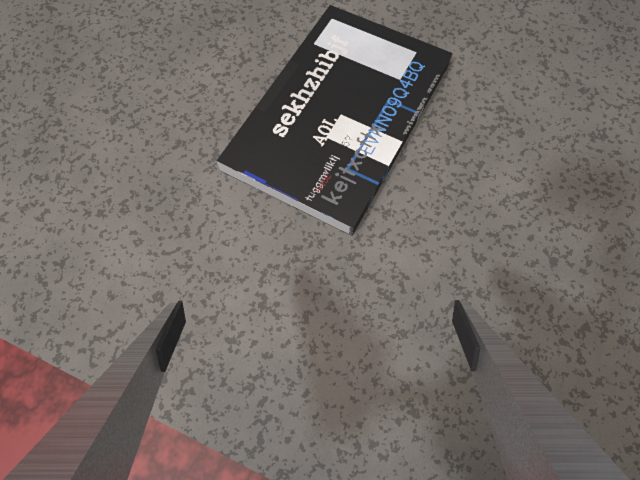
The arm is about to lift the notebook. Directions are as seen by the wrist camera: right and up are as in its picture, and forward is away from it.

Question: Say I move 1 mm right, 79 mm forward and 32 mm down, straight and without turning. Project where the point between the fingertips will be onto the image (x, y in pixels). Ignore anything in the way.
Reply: (320, 349)

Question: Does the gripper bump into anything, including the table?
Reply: Yes.
